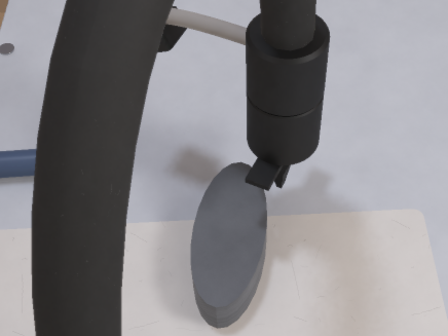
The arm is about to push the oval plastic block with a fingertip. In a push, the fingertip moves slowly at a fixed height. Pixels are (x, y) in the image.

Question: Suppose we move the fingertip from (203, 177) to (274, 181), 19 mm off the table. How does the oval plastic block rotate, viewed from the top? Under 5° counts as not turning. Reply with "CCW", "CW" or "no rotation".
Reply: CW
